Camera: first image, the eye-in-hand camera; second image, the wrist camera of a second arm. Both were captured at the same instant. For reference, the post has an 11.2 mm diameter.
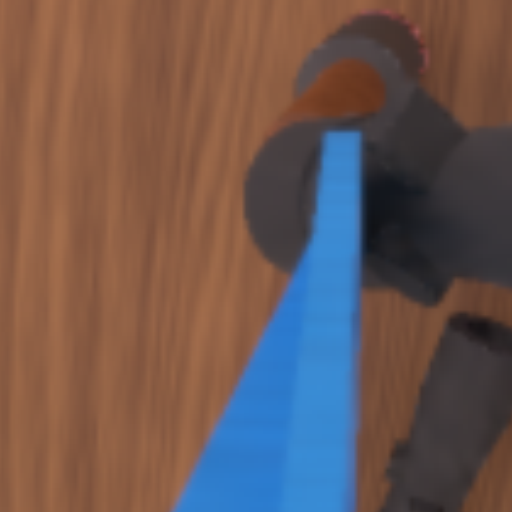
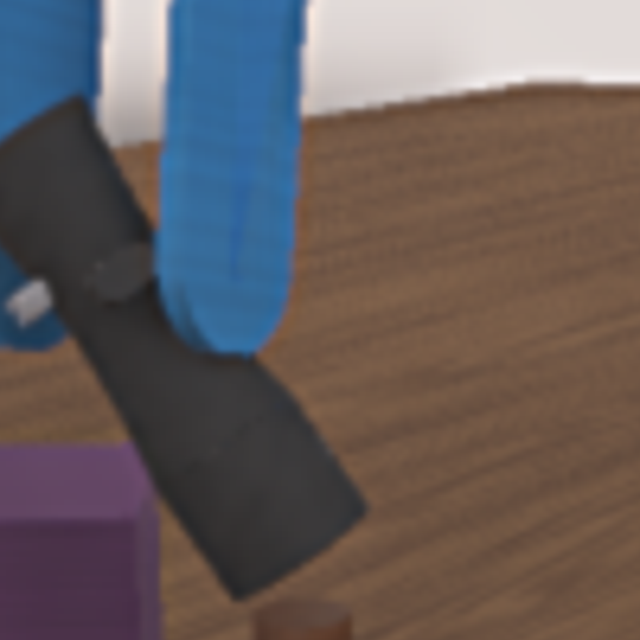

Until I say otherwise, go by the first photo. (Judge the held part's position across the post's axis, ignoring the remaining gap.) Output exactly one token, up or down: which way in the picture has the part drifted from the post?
down

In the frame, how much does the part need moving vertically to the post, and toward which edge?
4.1 mm, toward the top edge

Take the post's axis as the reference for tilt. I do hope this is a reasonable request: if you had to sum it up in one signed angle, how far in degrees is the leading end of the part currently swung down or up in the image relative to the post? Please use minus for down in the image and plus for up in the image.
-11°

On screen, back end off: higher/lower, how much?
Higher, 11°

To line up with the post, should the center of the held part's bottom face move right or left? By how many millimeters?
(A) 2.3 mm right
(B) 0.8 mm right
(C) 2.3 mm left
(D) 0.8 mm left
C

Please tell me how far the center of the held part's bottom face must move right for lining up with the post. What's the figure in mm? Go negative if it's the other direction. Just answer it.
-2.3

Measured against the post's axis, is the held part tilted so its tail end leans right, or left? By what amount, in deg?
32° right

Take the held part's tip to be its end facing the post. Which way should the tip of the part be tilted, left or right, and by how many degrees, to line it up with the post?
Right, 32 degrees
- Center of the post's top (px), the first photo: [303, 156]
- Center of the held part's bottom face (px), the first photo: [317, 199]
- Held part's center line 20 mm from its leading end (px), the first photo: [396, 201]
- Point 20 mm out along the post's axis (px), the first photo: [277, 192]
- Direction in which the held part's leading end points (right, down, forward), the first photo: [-0.45, 0.10, 0.89]
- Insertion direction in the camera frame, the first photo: [0.09, -0.10, 0.99]
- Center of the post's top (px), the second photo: [301, 612]
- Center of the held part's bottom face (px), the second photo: [302, 554]
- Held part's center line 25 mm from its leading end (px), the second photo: [177, 375]
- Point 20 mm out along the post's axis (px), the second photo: [297, 440]
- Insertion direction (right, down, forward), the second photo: [0.03, 0.98, 0.22]
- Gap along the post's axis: 5.4 mm
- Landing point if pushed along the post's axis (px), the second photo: [303, 599]
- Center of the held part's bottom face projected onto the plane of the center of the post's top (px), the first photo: [323, 190]
